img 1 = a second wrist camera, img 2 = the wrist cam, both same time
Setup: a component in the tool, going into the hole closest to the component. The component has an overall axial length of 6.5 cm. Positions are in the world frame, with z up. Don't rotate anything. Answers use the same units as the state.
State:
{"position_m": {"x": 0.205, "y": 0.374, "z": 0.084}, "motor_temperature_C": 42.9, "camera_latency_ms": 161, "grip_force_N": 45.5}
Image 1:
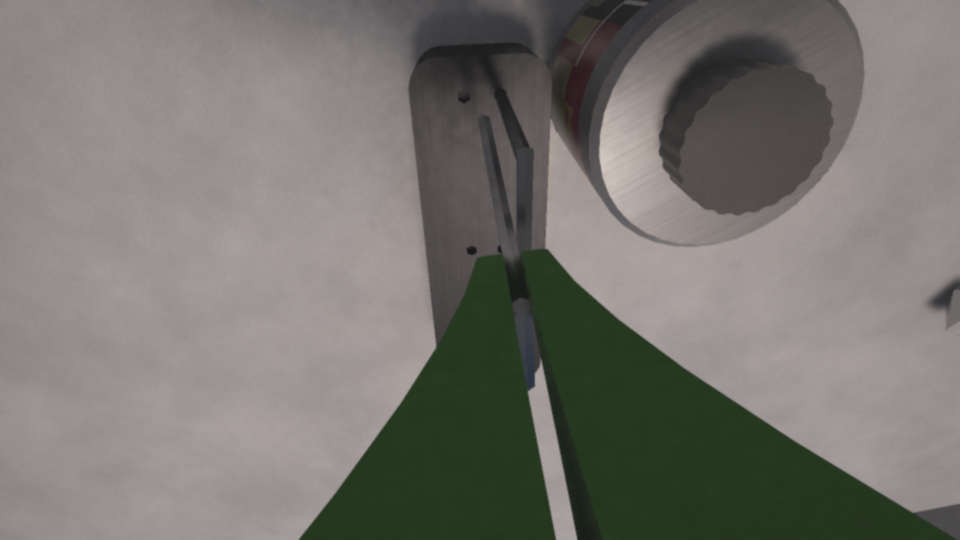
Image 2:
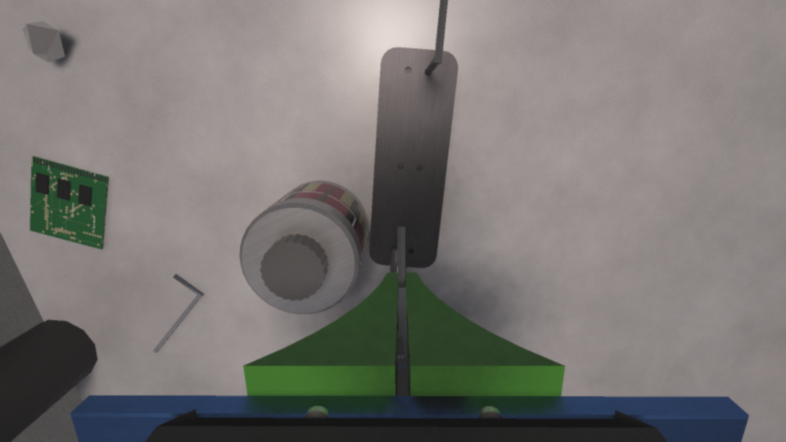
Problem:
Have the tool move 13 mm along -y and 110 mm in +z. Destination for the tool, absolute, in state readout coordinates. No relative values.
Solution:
{"x": 0.205, "y": 0.361, "z": 0.194}
